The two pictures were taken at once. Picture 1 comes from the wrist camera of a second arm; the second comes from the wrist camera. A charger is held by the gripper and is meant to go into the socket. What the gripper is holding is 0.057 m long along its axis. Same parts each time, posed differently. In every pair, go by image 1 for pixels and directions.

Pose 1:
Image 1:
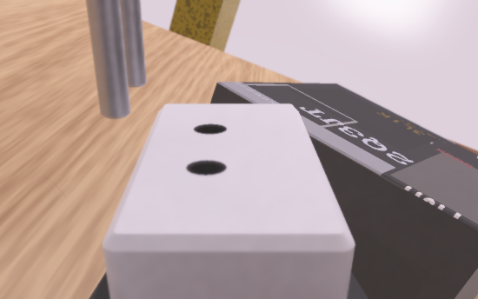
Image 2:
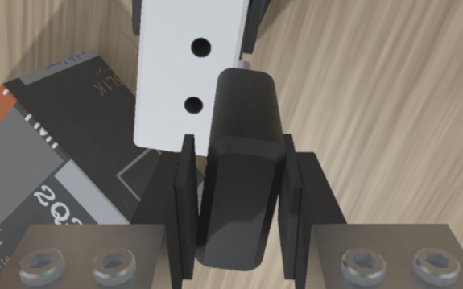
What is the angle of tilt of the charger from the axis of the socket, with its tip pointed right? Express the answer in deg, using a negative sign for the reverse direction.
0
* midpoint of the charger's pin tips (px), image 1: (126, 98)
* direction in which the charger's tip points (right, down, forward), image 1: [-0.01, 0.85, 0.53]

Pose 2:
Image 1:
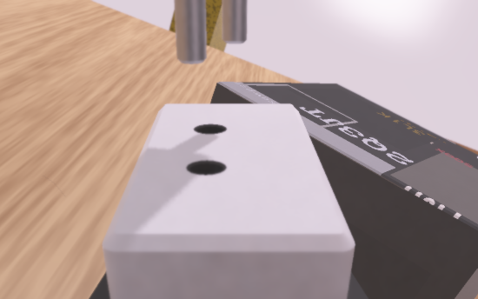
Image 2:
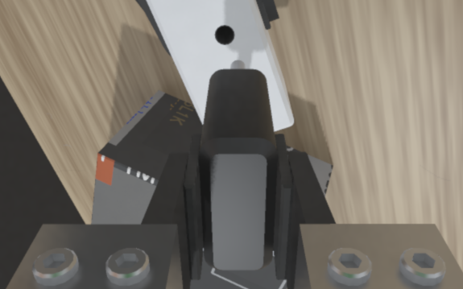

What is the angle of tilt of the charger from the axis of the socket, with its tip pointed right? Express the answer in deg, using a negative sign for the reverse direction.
0
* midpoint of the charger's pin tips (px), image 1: (215, 51)
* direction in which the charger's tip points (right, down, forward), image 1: [0.00, 0.85, 0.53]
